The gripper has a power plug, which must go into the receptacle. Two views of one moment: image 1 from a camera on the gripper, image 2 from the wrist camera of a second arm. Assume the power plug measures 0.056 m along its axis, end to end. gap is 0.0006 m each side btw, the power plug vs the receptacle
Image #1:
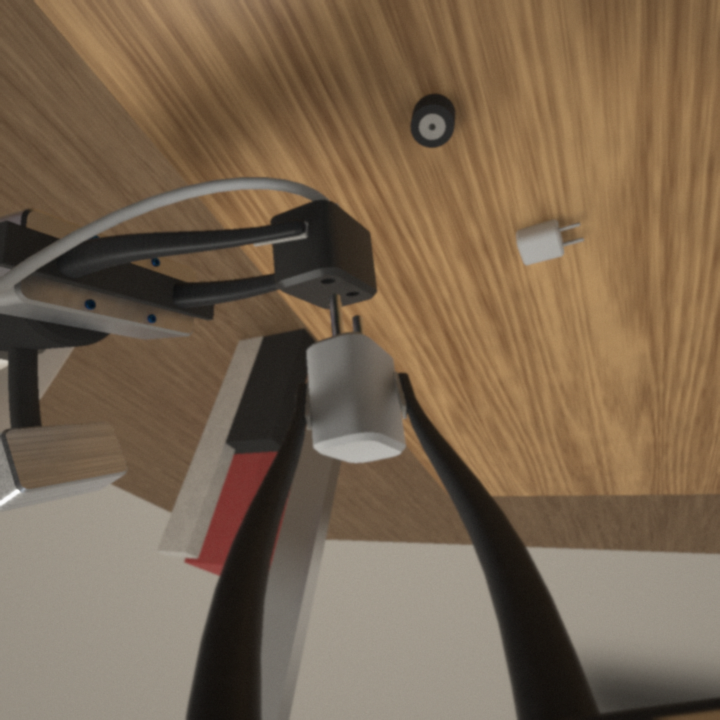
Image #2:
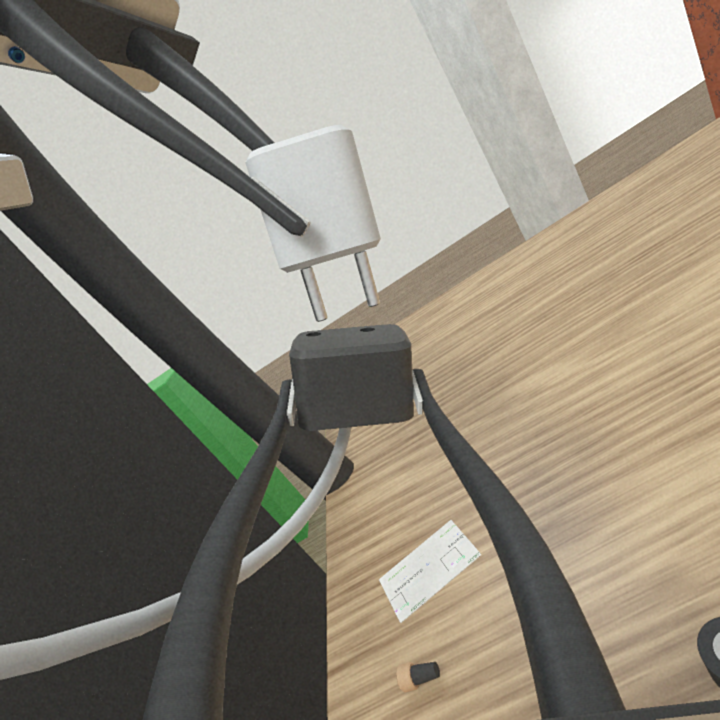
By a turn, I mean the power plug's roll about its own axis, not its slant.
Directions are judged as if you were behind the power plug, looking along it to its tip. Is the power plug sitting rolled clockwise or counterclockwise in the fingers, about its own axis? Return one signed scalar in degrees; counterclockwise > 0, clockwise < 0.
24.3
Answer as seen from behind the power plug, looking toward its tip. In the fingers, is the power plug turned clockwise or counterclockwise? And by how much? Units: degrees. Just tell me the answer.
24.3° counterclockwise
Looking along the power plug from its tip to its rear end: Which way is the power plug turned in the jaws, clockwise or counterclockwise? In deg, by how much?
24.3° clockwise
